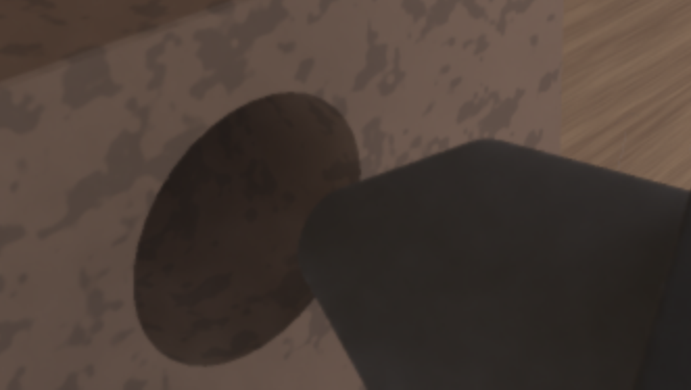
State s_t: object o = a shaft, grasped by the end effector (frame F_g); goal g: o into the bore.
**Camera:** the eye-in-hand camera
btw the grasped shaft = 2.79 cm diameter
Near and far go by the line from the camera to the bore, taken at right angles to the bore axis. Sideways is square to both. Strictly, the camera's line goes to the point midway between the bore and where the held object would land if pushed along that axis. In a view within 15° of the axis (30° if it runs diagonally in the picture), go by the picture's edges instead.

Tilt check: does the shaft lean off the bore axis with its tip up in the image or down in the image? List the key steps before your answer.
Tip at [335, 235]
30 mm back along its center line: [566, 312]
If it were straight, that would be at [563, 330]
The difference has a component of 17.8 px up in the image
At about 11.09 px/mm, that's 17.8 / 11.09 = 1.6 mm
Its back end leans asin(1.6 / 30) = 3° that way, so its tip points down in the image
Answer: Down
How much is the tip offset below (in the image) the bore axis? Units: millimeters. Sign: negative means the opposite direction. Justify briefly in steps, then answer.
Tip at [335, 235], bore at [257, 227]
Gap along the axis ≈ 10.4 mm
Pushed straight in, it lands at [266, 206]
Its miss has a component of 22.4 px up in the image
Scale that way ≈ 9.84 px/mm
Offset = 22.4 / 9.84 = 2.3 mm
Answer: -2.3
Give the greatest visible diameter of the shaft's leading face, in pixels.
103
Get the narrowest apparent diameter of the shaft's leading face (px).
64
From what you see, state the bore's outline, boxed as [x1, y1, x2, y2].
[133, 92, 360, 365]
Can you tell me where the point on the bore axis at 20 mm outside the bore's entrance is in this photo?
[395, 286]
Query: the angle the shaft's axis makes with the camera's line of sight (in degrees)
50
